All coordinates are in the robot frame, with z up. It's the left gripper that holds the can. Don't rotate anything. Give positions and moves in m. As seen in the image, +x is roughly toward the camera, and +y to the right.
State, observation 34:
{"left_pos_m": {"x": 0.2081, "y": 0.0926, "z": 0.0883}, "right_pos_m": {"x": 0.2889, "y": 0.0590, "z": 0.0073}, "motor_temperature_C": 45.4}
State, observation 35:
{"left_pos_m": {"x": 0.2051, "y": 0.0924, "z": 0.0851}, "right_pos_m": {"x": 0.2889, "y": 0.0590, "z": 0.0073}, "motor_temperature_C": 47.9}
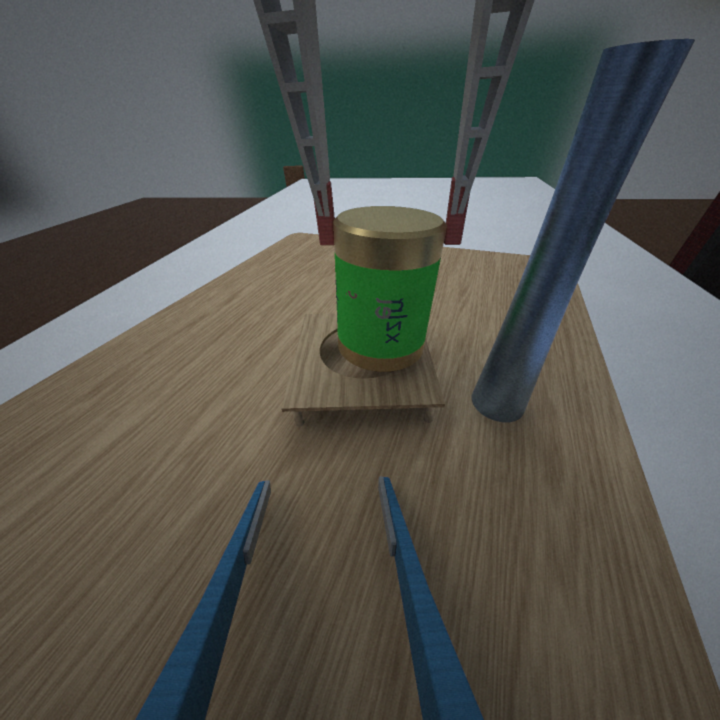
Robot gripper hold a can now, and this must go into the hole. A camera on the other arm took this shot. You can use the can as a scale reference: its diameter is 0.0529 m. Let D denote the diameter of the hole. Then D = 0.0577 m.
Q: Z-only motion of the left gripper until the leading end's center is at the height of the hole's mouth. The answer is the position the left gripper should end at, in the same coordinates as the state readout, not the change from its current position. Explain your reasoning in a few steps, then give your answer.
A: Now at {"x": 0.2051, "y": 0.0924, "z": 0.0851}
Move by {"x": 0.0000, "y": 0.0000, "z": -0.0030}
x: 0.2051 + 0.0000 = 0.2051
y: 0.0924 + 0.0000 = 0.0924
z: 0.0851 - 0.0030 = 0.0821
=> {"x": 0.2051, "y": 0.0924, "z": 0.0821}
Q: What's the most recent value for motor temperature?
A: 47.9 C
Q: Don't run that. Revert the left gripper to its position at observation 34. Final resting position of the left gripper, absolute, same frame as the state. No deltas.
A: {"x": 0.2081, "y": 0.0926, "z": 0.0883}
